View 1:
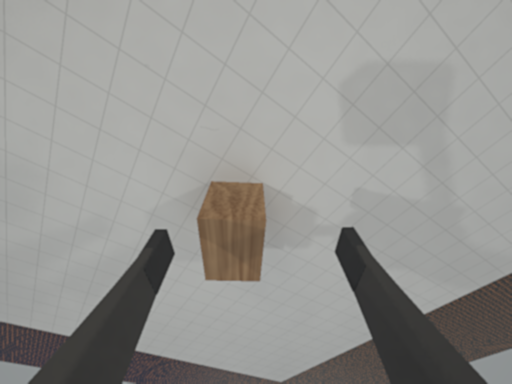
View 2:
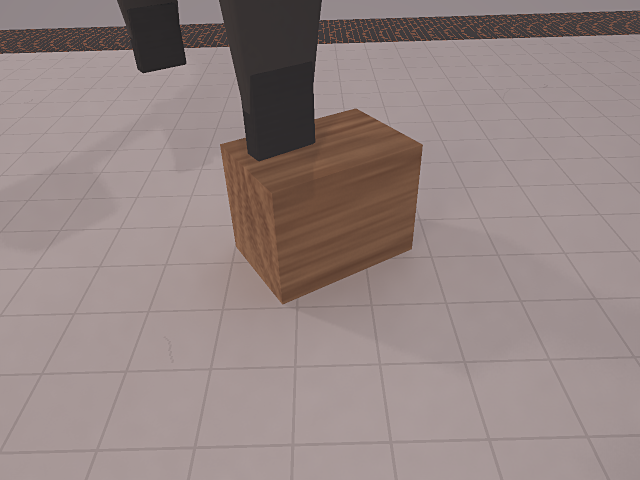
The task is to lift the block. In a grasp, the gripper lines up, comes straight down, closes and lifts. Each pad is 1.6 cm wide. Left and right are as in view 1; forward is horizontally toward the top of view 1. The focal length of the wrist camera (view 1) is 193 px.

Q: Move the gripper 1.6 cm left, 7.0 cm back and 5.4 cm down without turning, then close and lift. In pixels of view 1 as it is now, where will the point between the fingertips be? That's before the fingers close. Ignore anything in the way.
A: (238, 251)

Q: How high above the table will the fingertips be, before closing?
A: 1.7 cm

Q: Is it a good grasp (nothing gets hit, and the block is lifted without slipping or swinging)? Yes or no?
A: Yes
